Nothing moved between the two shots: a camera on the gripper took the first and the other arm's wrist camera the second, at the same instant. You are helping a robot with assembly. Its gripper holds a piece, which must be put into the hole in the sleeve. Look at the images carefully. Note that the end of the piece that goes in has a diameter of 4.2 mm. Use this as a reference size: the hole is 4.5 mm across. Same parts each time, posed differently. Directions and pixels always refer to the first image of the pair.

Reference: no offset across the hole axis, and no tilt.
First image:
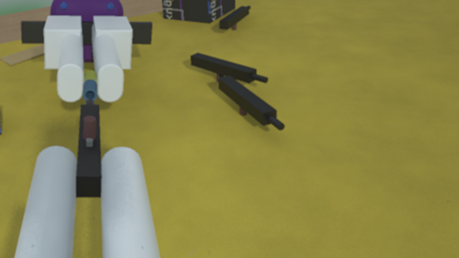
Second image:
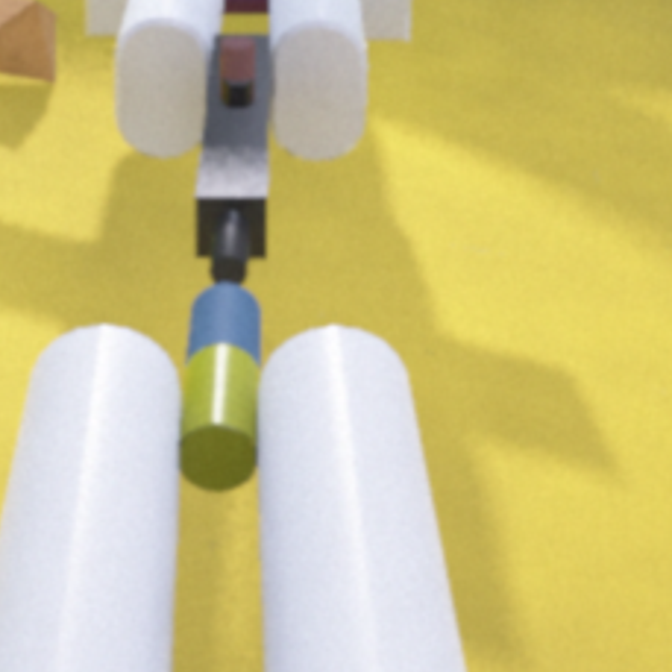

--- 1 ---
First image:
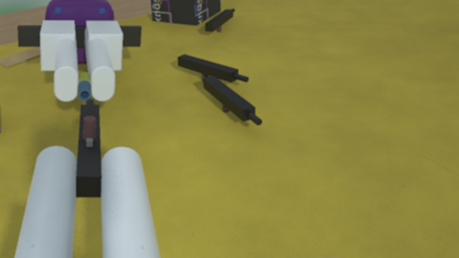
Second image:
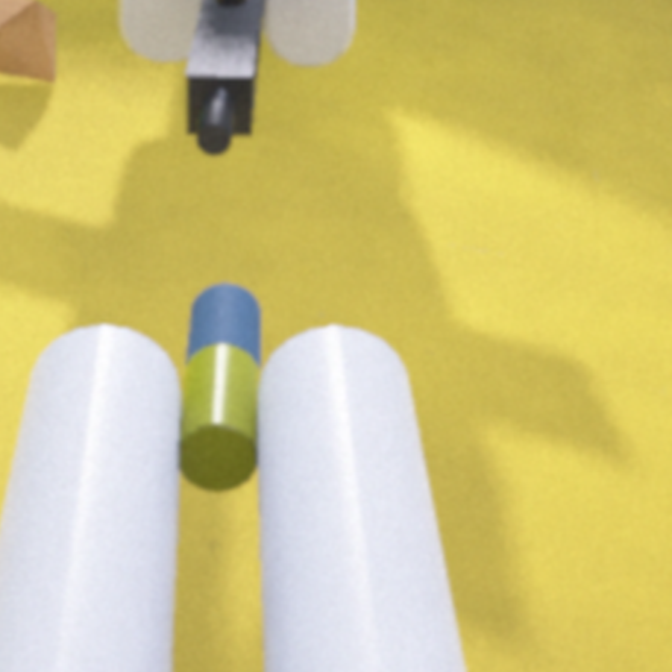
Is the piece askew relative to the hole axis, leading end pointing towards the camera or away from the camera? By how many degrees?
0.0°
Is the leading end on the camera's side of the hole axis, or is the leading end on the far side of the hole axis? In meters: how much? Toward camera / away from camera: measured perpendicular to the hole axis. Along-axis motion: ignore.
camera's side, 0.0076 m
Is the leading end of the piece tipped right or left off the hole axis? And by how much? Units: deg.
right, 1.3°
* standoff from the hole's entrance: 0.0255 m

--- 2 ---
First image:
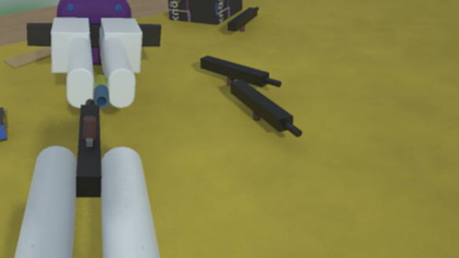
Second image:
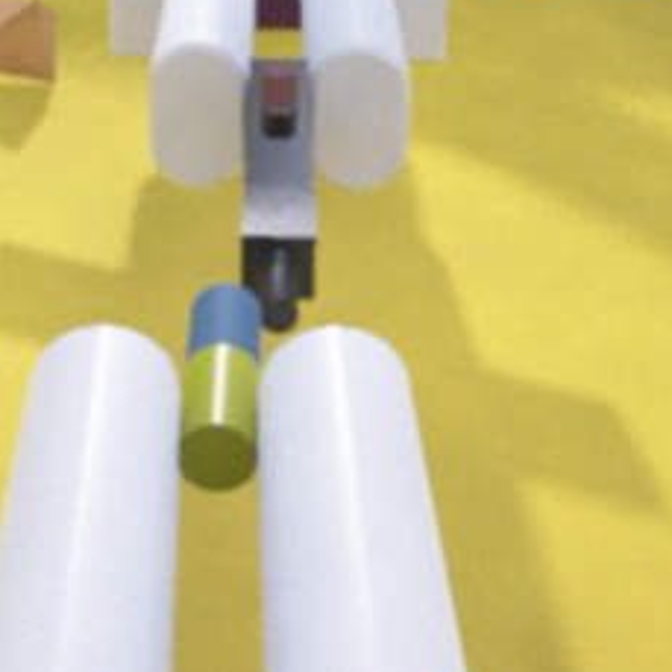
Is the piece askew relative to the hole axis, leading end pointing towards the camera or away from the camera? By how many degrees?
0.0°
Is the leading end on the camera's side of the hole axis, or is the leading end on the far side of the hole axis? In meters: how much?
far side, 0.0004 m
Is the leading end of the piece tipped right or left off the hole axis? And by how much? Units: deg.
0.0°
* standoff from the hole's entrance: 0.0007 m

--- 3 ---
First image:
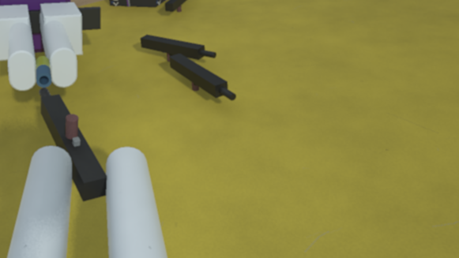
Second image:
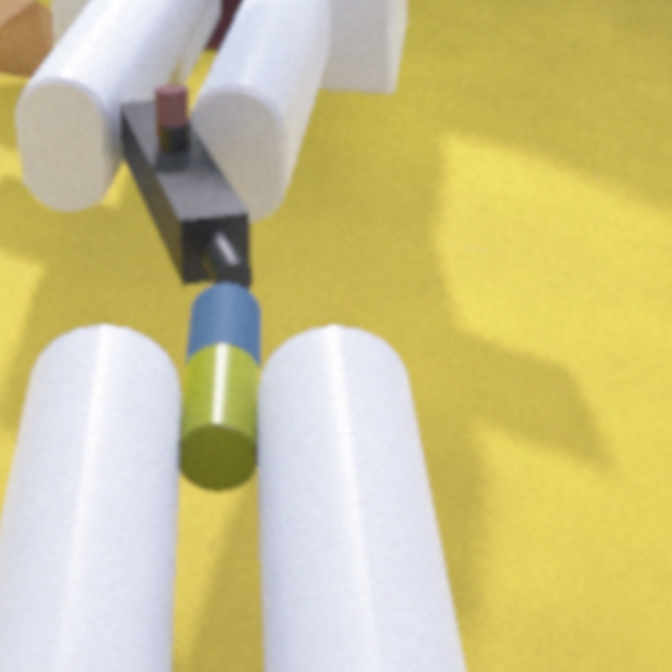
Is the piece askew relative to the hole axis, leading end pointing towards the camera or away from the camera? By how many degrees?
towards, 8.6°
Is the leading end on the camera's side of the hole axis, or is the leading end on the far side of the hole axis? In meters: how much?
far side, 0.0015 m
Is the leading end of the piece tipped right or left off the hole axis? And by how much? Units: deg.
left, 13.2°
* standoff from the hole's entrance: 0.0092 m

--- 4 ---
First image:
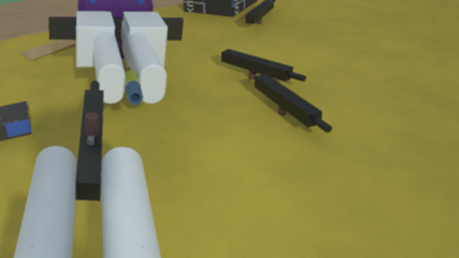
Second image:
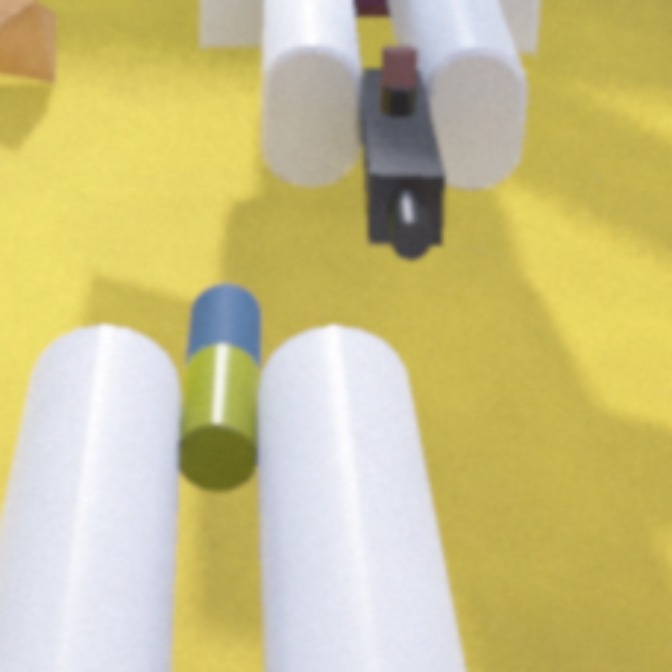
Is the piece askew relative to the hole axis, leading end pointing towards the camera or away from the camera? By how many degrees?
towards, 8.7°
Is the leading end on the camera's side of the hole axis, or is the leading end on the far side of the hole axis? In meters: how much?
camera's side, 0.0101 m
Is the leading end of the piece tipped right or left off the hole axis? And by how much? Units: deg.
right, 3.5°
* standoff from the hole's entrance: 0.0024 m

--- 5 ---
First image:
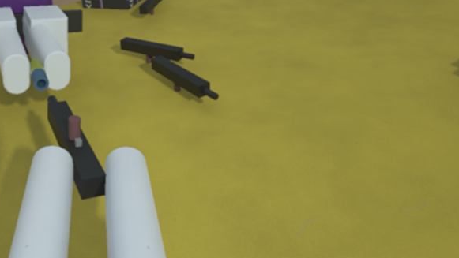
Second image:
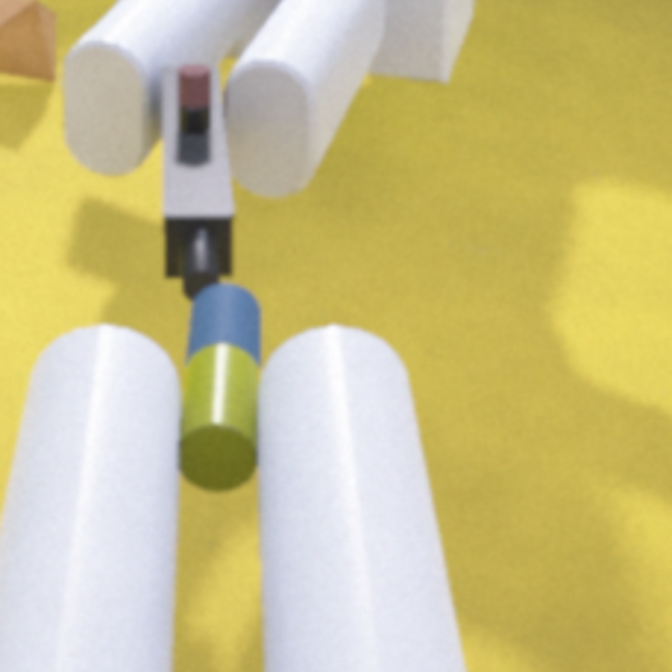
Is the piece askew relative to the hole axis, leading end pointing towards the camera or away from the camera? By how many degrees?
towards, 3.6°
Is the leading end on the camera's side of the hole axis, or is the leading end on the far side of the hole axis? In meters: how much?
far side, 0.0040 m
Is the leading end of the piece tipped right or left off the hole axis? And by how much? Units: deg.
left, 3.3°
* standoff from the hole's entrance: 0.0108 m
